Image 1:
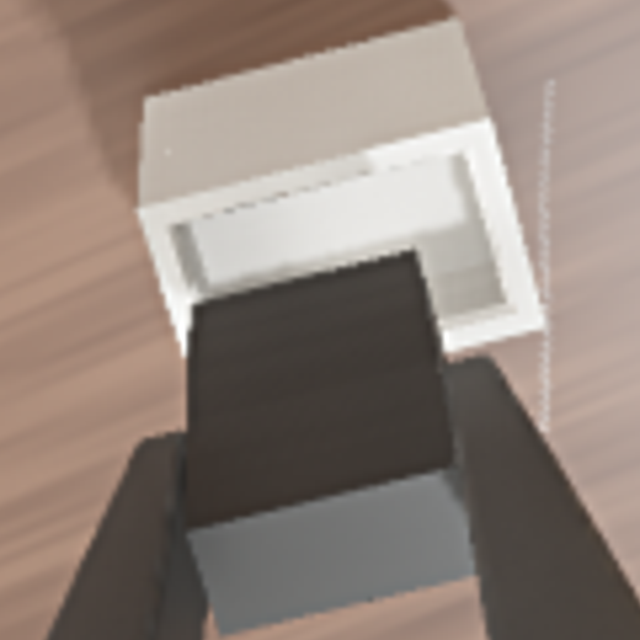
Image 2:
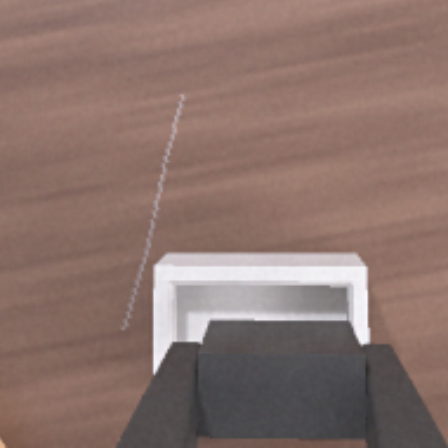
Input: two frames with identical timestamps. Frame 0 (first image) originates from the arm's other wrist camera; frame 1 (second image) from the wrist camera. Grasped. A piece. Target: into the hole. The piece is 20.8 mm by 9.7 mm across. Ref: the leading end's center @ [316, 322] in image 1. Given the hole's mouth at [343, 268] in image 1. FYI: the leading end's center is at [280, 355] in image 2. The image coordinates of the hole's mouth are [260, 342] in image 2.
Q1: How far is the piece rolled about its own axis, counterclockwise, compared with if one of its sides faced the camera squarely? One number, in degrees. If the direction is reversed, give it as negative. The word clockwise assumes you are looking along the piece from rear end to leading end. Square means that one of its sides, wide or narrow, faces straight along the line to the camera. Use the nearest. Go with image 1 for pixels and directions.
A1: 10
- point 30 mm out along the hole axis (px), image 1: [373, 495]
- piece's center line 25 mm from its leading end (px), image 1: [335, 525]
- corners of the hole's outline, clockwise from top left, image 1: [176, 228], [466, 155], [508, 308], [224, 378]
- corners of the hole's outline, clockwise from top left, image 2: [172, 285], [348, 286], [351, 400], [171, 398]
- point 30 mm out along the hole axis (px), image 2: [257, 383]
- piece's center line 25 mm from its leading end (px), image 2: [281, 391]
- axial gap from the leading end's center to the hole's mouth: 7.7 mm
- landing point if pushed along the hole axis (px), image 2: [279, 345]
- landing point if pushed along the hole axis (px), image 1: [311, 271]
